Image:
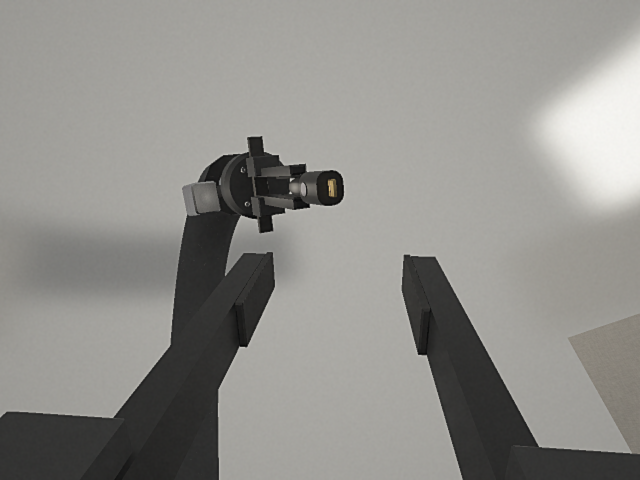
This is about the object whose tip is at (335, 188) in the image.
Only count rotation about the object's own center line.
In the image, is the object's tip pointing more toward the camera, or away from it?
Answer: Toward

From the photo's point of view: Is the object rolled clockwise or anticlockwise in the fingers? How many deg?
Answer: 0.0 degrees
